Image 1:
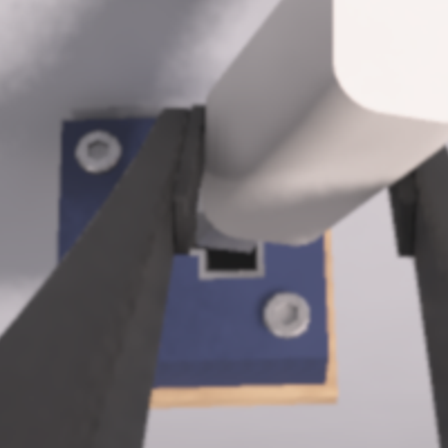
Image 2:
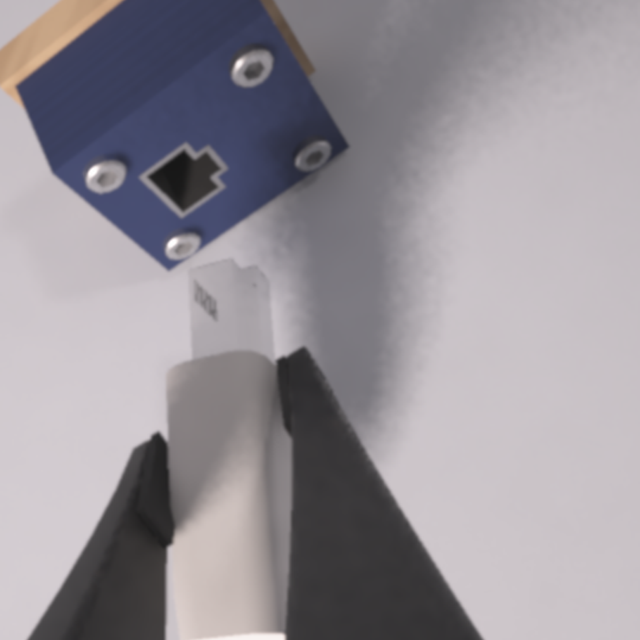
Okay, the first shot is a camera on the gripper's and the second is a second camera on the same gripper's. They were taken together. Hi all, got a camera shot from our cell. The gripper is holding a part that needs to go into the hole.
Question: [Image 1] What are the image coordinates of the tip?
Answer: (223, 202)

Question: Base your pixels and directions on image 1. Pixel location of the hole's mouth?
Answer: (230, 229)

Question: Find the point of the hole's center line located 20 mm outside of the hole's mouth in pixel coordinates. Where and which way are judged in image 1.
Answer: (223, 177)

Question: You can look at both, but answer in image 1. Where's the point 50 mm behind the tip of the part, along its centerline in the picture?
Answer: (403, 26)

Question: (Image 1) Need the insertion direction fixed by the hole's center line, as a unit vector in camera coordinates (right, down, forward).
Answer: [0.01, 0.34, 0.94]

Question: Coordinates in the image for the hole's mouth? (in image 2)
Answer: (183, 181)

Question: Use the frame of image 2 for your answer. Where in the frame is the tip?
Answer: (226, 281)

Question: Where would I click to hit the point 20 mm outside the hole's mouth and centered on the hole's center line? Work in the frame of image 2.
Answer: (232, 280)

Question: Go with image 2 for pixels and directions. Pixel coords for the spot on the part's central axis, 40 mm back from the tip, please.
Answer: (243, 557)

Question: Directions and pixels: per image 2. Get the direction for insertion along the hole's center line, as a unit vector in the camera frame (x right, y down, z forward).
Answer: [-0.37, -0.84, 0.40]

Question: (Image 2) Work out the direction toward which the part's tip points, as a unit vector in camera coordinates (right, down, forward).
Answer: [-0.05, -0.95, 0.31]

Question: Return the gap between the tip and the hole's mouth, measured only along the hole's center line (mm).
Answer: 22 mm

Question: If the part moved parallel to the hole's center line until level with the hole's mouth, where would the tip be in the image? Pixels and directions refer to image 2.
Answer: (170, 169)

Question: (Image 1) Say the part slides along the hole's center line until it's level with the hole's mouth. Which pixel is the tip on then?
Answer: (231, 257)

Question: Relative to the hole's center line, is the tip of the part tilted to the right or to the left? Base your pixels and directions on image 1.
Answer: left

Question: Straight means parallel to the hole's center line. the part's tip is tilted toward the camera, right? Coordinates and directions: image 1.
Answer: no

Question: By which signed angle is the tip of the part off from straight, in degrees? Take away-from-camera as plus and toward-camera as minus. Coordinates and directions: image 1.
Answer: +4°

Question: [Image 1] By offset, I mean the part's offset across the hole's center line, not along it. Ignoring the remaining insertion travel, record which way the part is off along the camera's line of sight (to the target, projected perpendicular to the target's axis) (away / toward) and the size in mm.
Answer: Toward, 4 mm

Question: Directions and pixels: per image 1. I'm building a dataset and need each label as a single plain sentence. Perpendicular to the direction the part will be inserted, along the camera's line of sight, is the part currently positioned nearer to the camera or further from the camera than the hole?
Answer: It is positioned nearer to the camera.
